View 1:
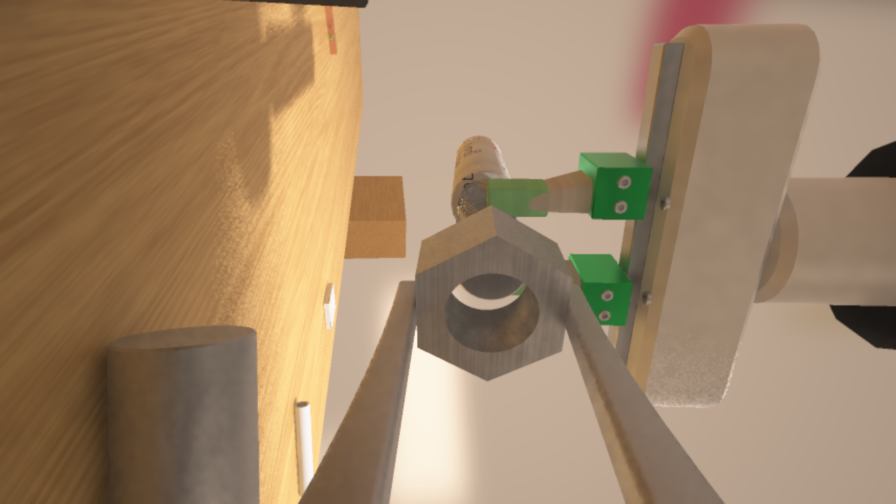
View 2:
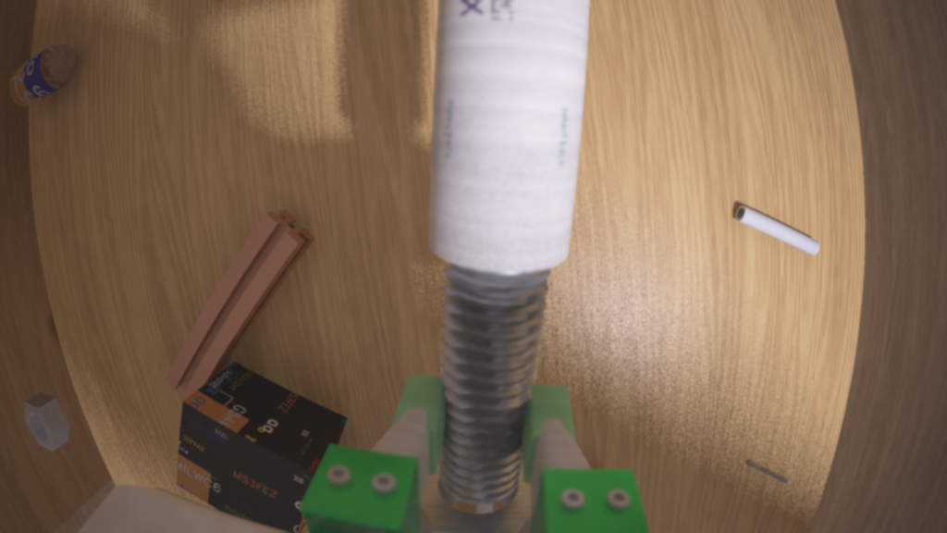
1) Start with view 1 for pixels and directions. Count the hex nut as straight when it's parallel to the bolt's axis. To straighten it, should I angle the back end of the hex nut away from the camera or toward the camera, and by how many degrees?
Toward the camera, 4 degrees

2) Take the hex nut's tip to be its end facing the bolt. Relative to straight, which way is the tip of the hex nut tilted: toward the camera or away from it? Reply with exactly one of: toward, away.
toward

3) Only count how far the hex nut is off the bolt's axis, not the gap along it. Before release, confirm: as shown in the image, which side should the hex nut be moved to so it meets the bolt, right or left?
Right

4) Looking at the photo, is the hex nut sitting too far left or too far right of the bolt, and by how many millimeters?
Too far left, 2 mm

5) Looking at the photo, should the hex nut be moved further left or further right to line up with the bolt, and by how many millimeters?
Further right, 2 mm
